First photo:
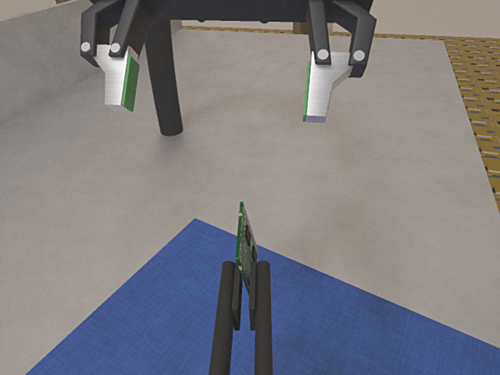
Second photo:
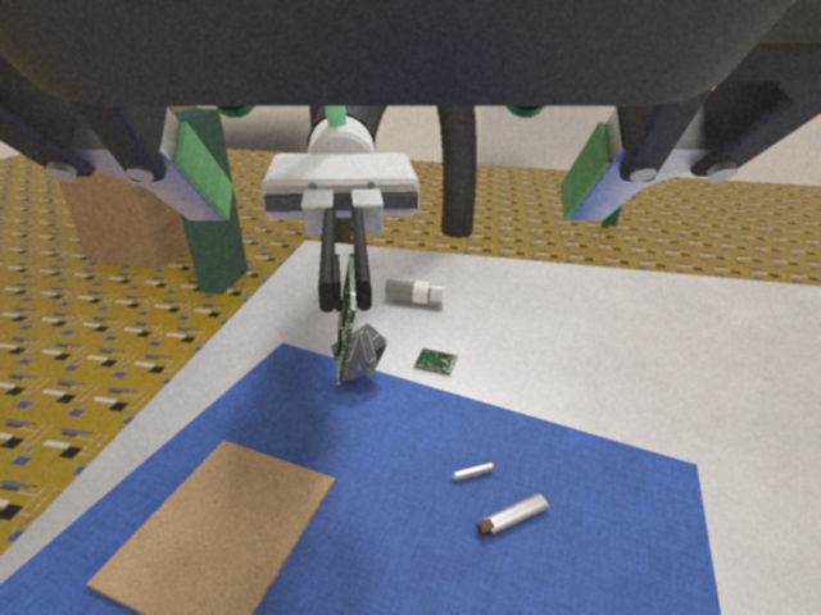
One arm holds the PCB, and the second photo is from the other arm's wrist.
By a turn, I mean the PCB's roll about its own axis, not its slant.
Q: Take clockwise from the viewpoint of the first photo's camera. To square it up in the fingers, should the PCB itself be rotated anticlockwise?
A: No
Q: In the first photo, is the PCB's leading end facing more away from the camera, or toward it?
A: Away
